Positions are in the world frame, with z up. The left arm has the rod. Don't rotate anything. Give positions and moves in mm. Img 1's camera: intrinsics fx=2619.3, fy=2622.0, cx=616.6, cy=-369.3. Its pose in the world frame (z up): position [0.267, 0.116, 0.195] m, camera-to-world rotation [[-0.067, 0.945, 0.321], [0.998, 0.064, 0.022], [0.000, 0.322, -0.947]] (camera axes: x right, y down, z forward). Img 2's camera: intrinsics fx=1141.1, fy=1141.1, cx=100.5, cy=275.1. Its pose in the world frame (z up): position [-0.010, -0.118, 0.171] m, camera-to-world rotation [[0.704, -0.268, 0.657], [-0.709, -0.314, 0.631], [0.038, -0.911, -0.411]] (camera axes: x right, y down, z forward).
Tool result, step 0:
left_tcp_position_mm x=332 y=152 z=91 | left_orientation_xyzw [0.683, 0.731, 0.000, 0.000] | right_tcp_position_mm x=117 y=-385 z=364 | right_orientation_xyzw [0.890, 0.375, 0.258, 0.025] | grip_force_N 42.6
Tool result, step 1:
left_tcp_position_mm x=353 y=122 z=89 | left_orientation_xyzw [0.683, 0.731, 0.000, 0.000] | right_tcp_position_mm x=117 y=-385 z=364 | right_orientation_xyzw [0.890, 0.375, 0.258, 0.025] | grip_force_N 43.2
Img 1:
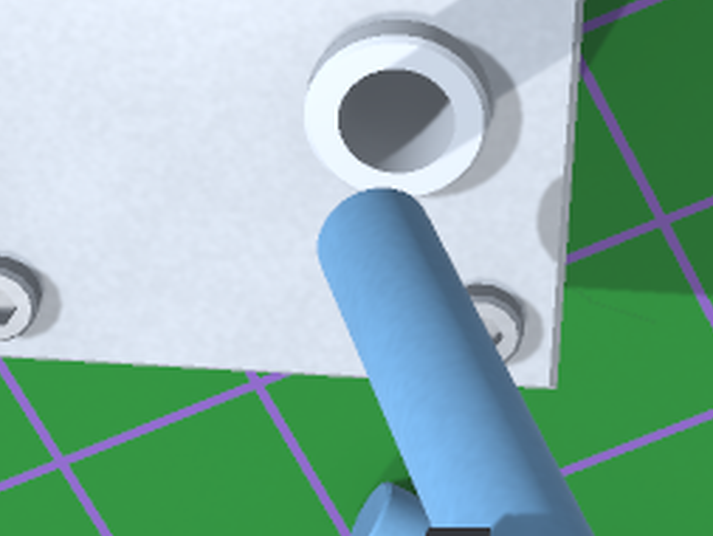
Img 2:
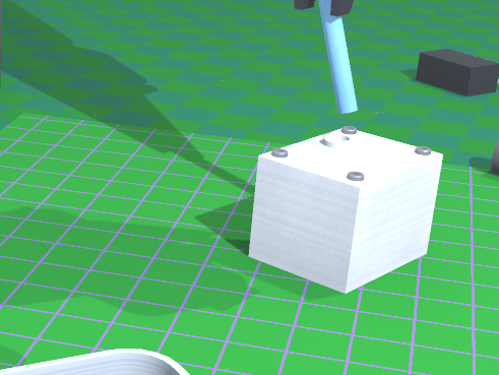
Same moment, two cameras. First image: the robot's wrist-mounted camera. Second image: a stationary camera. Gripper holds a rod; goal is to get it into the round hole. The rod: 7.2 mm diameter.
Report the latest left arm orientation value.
[0.683, 0.731, 0.000, 0.000]
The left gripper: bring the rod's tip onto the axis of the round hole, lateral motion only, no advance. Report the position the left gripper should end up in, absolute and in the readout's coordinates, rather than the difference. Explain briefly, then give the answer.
Now at x=353 y=122 z=89
Move by x=-3 y=1 z=0
x: 353 - 3 = 350
y: 122 + 1 = 123
z: 89 + 0 = 89
Answer: x=350 y=123 z=89
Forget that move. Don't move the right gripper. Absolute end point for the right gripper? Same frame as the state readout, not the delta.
x=117 y=-385 z=364
